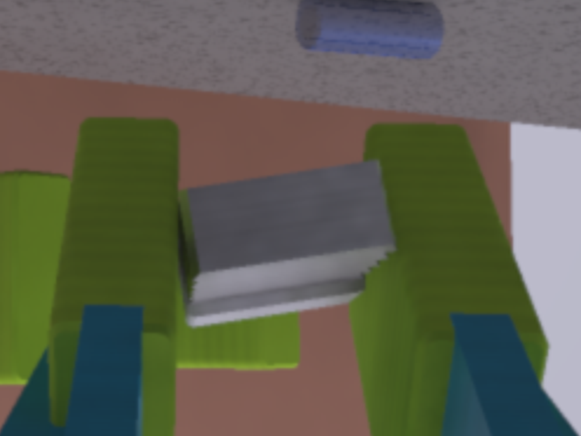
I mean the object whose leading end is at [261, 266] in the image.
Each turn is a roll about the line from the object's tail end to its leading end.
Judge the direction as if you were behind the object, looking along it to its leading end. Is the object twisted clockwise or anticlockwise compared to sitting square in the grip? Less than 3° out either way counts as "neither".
anticlockwise
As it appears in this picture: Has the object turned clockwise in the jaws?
no
